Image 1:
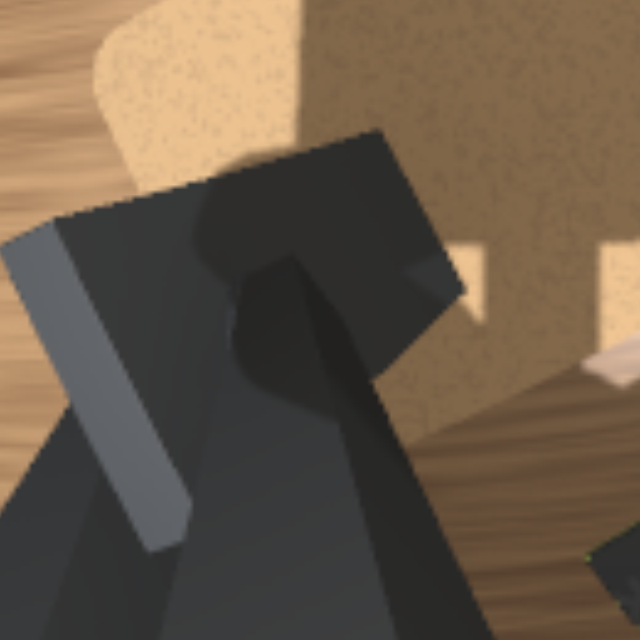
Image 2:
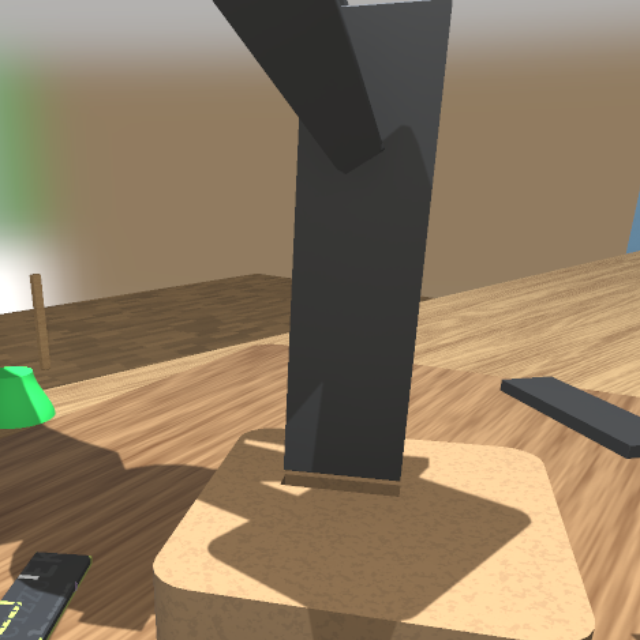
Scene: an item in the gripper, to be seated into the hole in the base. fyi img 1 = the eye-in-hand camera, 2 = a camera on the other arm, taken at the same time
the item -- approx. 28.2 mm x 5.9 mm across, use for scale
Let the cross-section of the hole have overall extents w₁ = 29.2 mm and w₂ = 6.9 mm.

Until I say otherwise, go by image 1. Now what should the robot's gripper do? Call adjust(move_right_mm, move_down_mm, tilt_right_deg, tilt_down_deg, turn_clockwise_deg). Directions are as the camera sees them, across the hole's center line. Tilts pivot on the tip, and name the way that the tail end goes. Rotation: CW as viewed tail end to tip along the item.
adjust(-1.0, 1.0, 3, -1, 0)
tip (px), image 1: (406, 218)
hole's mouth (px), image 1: (405, 220)
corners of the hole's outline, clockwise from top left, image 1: (342, 149), (380, 128), (468, 292), (428, 311)
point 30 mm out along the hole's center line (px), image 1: (359, 249)
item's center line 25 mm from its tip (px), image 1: (360, 245)
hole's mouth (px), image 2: (340, 485)
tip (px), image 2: (342, 471)
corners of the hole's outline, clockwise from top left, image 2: (285, 474), (400, 485), (399, 496), (280, 484)
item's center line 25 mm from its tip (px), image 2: (349, 372)
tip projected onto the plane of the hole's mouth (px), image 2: (340, 487)
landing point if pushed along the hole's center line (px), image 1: (411, 214)

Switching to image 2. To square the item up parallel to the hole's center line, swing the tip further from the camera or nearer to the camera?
further
